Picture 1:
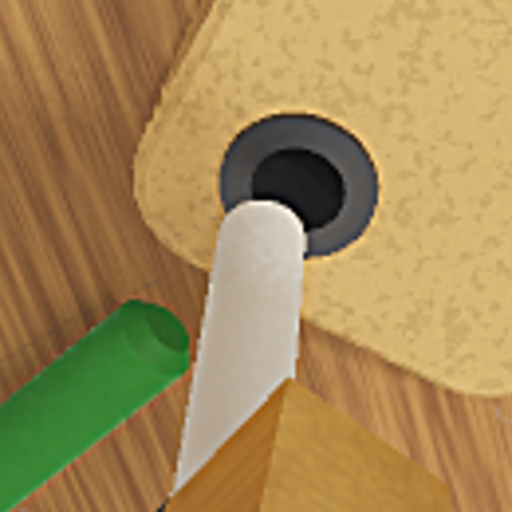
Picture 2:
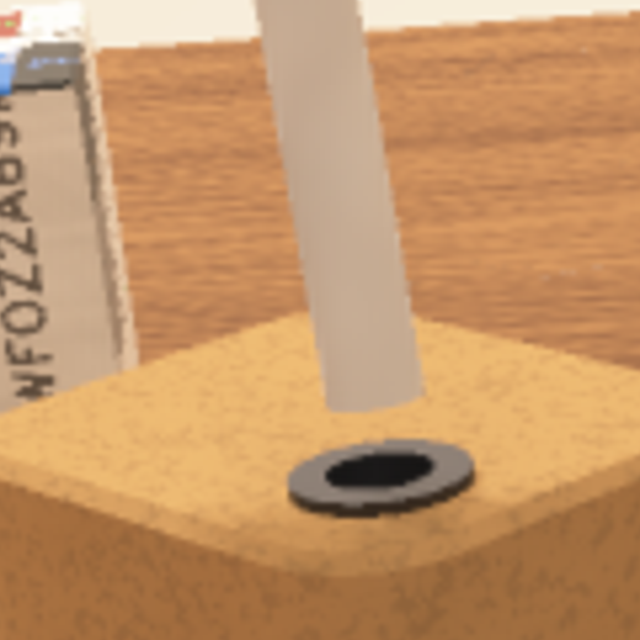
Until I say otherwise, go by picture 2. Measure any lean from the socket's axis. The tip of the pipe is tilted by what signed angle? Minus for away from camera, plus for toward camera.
+6°
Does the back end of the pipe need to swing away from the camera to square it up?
No
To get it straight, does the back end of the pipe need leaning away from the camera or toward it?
Toward the camera
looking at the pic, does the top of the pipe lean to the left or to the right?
left
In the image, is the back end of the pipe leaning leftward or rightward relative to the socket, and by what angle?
Leftward, 3°
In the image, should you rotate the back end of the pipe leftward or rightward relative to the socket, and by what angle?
Rightward, 3°
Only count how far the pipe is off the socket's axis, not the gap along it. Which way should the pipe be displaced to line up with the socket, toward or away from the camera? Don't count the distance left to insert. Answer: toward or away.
away
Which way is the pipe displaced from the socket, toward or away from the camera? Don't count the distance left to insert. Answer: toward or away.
toward
